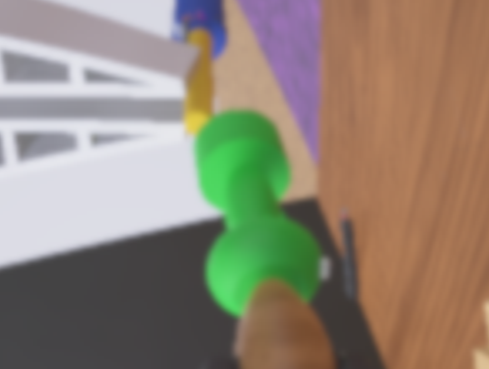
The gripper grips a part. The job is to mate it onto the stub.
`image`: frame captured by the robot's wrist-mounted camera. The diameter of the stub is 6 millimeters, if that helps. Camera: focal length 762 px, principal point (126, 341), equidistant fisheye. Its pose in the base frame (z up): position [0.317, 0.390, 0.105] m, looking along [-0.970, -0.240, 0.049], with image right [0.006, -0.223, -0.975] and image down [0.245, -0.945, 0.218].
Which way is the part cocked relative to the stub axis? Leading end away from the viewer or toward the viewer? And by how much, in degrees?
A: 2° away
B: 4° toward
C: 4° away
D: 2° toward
B
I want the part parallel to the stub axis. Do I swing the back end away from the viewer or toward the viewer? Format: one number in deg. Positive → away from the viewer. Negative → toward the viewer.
-4
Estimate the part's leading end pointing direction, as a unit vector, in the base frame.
[-0.83, 0.55, -0.11]
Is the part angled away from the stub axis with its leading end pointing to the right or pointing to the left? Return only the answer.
Left
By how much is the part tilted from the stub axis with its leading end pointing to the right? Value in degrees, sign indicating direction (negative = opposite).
-5
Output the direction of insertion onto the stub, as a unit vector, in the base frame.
[-0.86, 0.47, -0.20]
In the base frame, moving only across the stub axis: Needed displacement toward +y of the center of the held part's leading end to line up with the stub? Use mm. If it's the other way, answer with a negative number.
+1.2
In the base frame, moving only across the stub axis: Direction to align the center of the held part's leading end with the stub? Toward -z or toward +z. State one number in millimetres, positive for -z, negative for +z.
-6.7
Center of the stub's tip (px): (199, 125)
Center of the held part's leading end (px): (237, 145)
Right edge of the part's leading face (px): (281, 142)
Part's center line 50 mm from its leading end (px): (283, 354)
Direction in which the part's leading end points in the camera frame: [-0.02, -0.75, 0.66]
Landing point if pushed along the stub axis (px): (235, 124)
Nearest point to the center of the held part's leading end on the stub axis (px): (199, 146)
